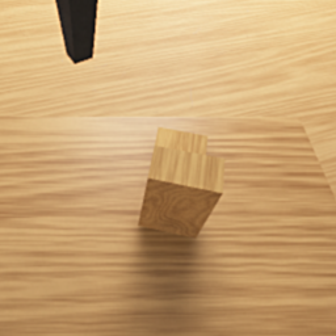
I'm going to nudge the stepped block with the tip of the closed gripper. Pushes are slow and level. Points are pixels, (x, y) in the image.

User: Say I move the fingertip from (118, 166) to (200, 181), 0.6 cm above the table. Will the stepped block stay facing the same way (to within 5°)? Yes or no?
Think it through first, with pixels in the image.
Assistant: In the image, it goes mostly right.
The center of mass is at (177, 186). Projected to the push's height, it's at (172, 200).
The push's line passes above the center of mass.
Pushing right, above the center of mass, turns it clockwise.
Answer: No
